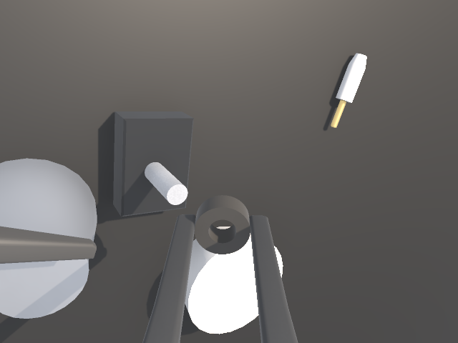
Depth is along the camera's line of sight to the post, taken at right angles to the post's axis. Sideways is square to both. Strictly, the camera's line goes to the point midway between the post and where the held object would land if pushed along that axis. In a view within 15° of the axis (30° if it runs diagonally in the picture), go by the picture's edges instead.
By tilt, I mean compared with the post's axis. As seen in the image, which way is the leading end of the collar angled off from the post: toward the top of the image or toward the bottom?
top

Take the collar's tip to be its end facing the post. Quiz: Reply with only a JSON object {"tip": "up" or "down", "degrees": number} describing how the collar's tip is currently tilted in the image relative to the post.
{"tip": "up", "degrees": 24}

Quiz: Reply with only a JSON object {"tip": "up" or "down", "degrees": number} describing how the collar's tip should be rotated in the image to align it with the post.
{"tip": "down", "degrees": 24}

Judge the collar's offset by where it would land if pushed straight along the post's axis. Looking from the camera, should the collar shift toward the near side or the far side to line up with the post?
Near side

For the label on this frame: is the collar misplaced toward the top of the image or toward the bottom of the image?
Top

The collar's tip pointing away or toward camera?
away

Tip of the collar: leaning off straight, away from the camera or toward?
Away
